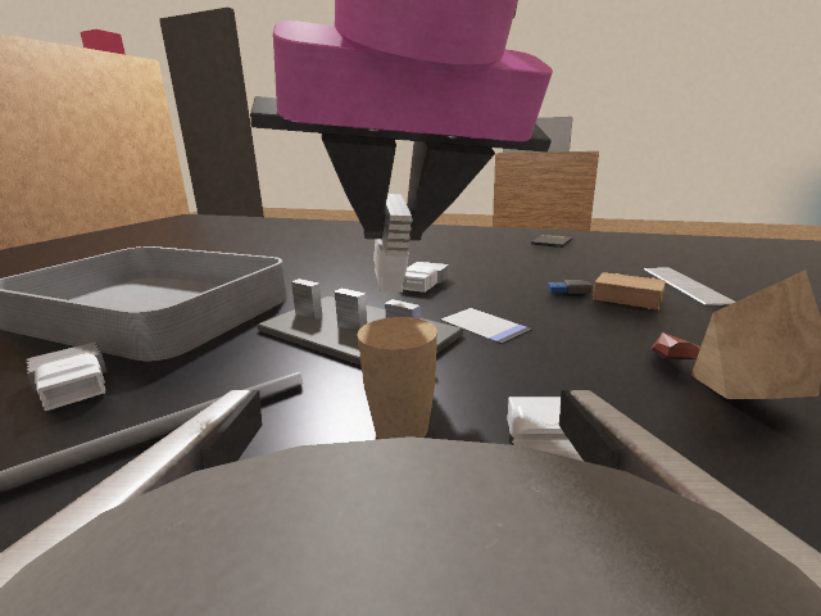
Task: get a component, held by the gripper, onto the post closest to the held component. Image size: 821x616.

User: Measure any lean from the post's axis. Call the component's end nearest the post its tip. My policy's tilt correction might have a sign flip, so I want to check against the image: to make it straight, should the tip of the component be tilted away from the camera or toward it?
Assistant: The tip should be tilted toward the camera.
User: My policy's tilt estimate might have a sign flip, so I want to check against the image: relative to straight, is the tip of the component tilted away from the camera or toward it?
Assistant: The tip is tilted away from the camera.
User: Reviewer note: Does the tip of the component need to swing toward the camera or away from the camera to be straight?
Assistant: The tip needs to swing 14° toward the camera.
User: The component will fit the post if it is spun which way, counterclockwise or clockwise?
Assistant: counterclockwise
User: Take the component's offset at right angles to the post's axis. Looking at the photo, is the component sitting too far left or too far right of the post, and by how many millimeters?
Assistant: Too far left, 7.4 mm
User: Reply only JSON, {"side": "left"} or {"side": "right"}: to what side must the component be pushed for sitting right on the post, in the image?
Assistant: {"side": "right"}
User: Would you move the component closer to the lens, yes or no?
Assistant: Yes
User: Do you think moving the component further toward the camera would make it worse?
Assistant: No
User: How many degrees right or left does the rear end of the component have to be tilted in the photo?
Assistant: 8° left.
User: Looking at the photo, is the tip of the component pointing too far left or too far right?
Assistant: It's pointing too far left.
